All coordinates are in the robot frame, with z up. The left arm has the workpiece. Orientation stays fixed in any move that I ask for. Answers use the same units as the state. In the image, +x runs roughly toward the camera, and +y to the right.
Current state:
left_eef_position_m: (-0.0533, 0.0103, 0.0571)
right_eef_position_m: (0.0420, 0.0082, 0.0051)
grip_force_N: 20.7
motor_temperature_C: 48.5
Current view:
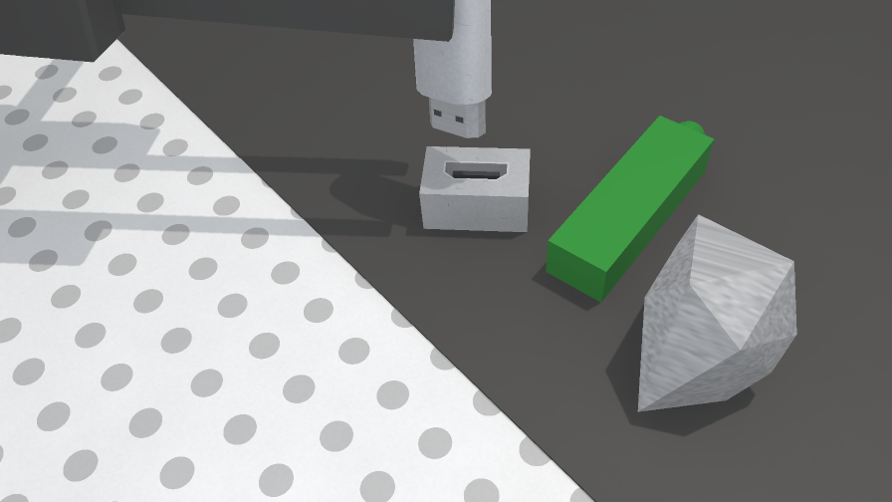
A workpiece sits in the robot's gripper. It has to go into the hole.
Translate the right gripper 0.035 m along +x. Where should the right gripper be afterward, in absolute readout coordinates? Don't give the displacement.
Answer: (0.0770, 0.0082, 0.0051)
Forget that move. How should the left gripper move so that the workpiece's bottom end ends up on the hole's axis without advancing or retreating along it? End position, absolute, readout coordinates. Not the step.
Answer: (-0.0512, 0.0149, 0.0571)
